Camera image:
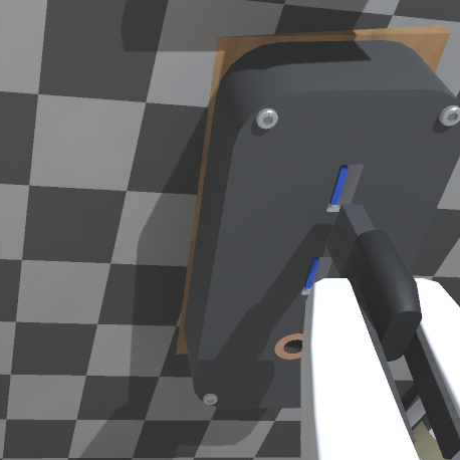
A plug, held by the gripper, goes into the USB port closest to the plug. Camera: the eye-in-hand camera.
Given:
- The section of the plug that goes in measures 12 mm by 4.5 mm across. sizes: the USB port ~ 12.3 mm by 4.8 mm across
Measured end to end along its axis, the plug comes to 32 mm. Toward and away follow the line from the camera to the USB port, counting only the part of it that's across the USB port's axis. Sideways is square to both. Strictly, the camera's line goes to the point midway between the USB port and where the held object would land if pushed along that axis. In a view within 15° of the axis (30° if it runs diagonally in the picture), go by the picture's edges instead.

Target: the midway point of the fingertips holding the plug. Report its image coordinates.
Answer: (368, 286)

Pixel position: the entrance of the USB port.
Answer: (344, 188)

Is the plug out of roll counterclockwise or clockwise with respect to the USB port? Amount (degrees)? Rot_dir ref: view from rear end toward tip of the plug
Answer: 1° clockwise

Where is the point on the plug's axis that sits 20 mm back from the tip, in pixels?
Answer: (375, 290)

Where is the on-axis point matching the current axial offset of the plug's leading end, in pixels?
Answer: (350, 199)

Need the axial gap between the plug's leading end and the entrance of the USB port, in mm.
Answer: 4

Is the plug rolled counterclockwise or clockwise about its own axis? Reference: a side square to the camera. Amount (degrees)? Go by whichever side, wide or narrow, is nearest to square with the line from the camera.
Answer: 33° clockwise

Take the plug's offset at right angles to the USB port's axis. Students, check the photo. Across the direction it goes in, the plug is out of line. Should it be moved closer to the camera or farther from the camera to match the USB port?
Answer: Closer

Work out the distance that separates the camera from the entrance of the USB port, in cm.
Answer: 15.2 cm

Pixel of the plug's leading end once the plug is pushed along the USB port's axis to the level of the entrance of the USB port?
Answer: (338, 214)

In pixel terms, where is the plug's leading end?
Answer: (343, 225)
